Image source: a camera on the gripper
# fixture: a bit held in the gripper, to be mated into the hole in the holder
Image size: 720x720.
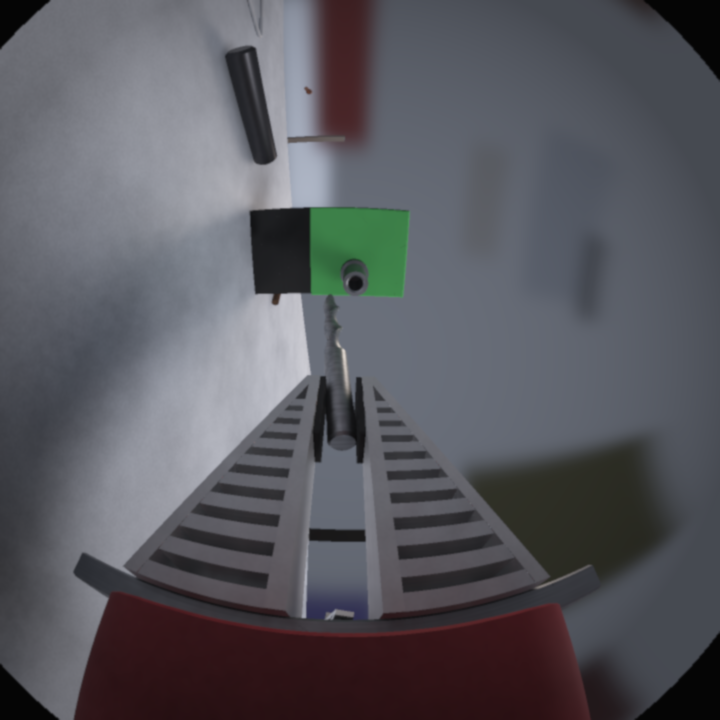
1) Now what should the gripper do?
Tilt the bit's rear end 4.7 degrees left and 4.8 degrees towards the camera, pivoting on its leading end. Shift the bit 13.4 mm right and 7.5 mm towards the camera. Then slide it straight in.

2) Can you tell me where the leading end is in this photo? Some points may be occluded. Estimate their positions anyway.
(331,301)

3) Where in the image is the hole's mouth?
(355,284)

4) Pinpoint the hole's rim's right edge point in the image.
(363,284)

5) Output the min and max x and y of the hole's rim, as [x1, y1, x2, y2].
[347, 276, 363, 291]

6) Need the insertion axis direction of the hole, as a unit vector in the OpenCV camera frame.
[0.00, -0.49, 0.87]

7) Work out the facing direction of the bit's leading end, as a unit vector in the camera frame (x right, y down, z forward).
[-0.08, -0.56, 0.82]

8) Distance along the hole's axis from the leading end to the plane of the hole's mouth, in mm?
Can't tell exactly from nearly end-on: probably 2 to 20 mm. A look from the side would settle it.

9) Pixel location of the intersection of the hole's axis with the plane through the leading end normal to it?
(356,288)
